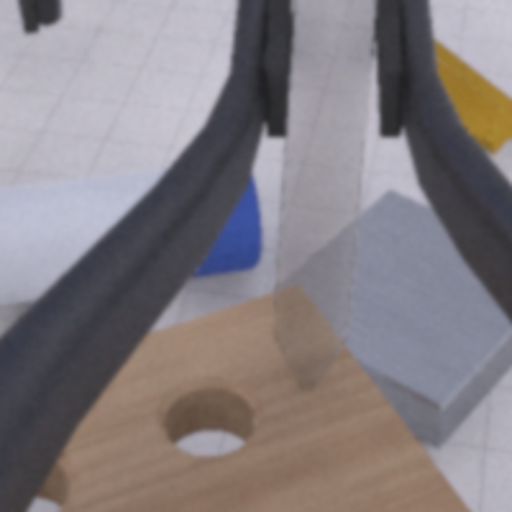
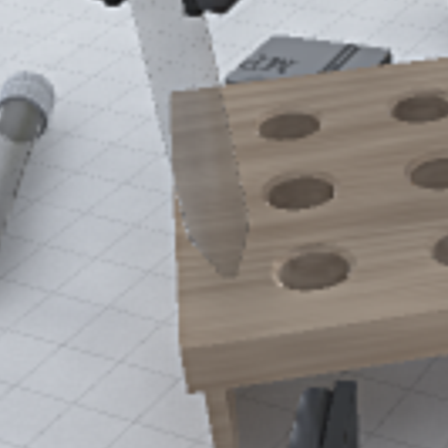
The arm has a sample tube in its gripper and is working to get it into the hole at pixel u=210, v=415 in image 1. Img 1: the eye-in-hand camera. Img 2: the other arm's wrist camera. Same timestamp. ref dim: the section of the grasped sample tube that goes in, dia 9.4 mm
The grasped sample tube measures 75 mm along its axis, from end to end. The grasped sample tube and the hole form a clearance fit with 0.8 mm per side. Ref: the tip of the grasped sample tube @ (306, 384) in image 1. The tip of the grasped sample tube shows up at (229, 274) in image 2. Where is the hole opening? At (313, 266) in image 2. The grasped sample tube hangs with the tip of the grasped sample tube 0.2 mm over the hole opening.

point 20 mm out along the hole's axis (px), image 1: (210, 281)
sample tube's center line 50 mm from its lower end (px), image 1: (333, 25)
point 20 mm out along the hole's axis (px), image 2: (298, 150)
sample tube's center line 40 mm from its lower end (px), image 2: (174, 35)
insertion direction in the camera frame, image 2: [0.04, 0.85, 0.52]
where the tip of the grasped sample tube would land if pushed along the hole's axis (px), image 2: (229, 275)
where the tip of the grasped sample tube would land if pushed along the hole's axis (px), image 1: (306, 386)
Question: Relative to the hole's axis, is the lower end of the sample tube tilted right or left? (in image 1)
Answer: left
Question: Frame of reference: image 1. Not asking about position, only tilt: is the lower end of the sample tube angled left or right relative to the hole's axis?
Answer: left
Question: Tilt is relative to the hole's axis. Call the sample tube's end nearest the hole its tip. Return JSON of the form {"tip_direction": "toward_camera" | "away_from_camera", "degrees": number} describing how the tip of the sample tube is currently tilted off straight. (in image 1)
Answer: {"tip_direction": "toward_camera", "degrees": 3}
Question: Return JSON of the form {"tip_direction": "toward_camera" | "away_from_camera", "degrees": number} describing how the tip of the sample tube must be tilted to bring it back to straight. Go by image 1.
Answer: {"tip_direction": "away_from_camera", "degrees": 3}
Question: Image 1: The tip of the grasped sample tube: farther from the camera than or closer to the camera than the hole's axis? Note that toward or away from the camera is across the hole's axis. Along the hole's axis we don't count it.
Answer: farther
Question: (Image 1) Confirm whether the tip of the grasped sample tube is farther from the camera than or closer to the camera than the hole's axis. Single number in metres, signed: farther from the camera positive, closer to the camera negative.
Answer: 0.005
